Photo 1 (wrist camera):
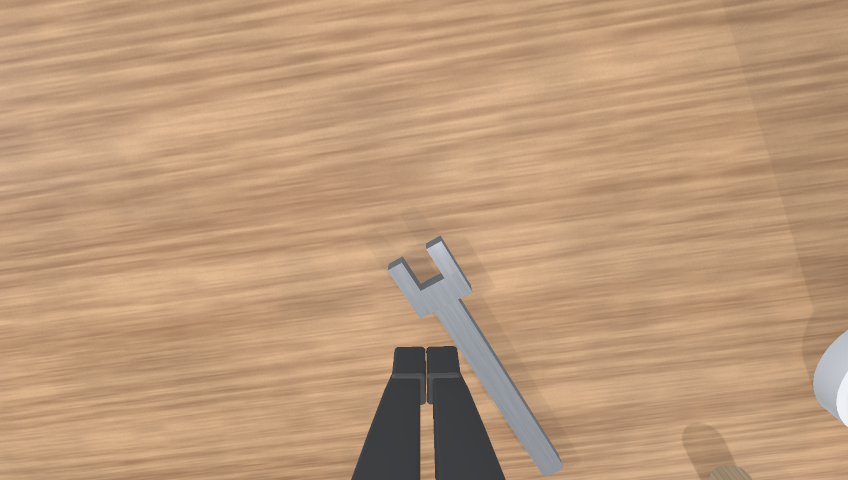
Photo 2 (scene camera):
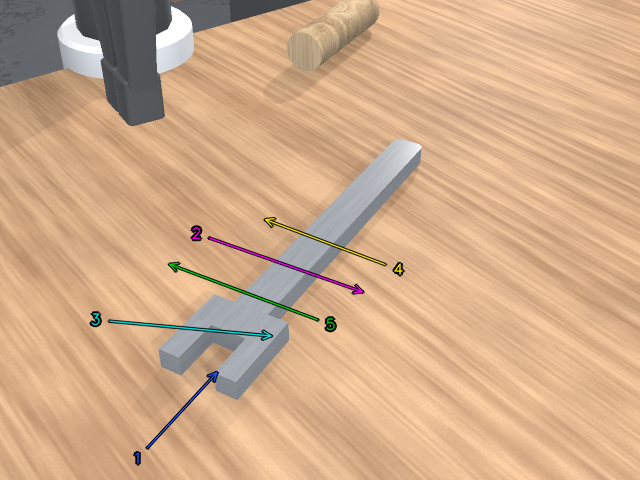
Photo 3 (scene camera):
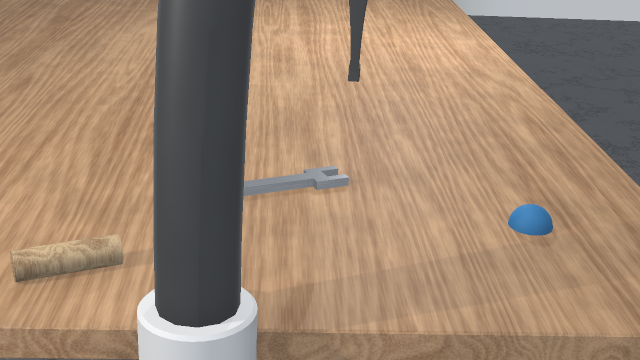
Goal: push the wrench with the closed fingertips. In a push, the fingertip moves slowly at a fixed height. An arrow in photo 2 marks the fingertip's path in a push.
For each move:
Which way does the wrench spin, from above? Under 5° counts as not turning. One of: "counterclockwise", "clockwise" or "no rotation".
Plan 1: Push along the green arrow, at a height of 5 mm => clockwise
